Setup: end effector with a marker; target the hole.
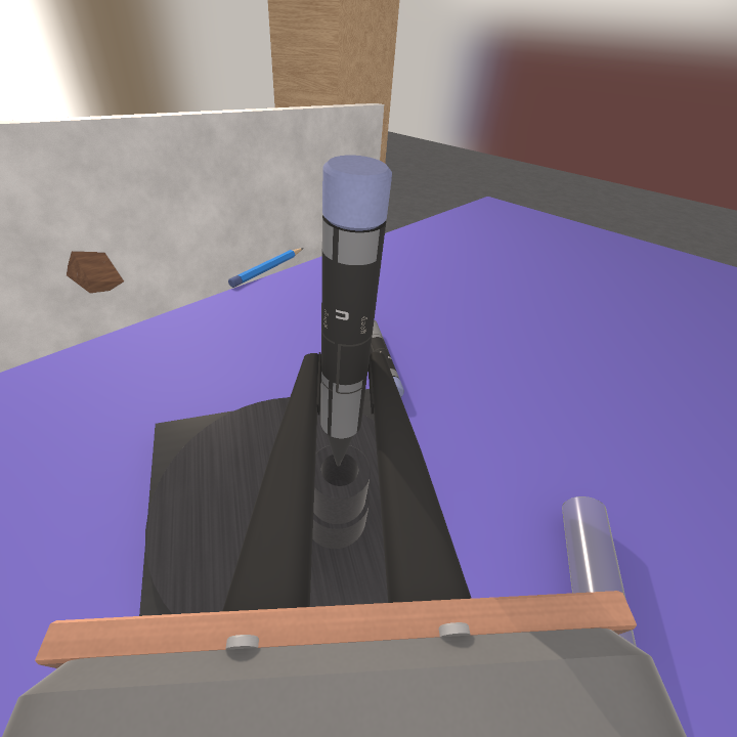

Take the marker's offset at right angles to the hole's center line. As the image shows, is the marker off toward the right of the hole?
No

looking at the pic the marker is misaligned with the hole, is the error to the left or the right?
to the left
